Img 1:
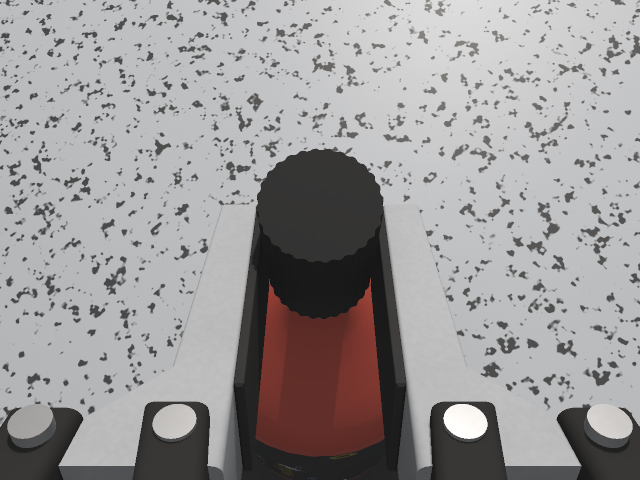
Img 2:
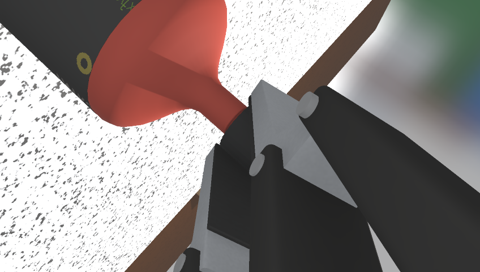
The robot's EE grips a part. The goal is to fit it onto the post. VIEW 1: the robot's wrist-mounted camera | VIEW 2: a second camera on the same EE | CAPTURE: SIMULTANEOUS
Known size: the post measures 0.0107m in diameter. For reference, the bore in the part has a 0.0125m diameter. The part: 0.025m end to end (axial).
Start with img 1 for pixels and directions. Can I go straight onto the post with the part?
Yes. It's lined up and straight, so guide it straight on.

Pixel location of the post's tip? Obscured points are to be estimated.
x=319, y=272

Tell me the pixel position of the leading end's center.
x=319, y=269

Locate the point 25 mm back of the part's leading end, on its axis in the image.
x=319, y=204

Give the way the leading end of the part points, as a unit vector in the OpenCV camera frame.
[0.00, 0.41, 0.91]

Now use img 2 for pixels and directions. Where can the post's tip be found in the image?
x=236, y=120

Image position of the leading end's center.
x=239, y=123

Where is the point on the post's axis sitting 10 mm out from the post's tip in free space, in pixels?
x=261, y=142

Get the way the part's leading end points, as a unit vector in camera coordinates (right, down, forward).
[-0.74, -0.65, 0.20]

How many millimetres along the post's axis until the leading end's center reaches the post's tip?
1.4 mm

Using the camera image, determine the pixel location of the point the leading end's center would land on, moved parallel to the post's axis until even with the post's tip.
x=236, y=120

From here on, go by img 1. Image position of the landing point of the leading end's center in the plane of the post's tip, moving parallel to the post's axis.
x=319, y=272

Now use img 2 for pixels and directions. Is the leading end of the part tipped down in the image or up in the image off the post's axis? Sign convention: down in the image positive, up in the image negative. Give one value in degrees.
0.0
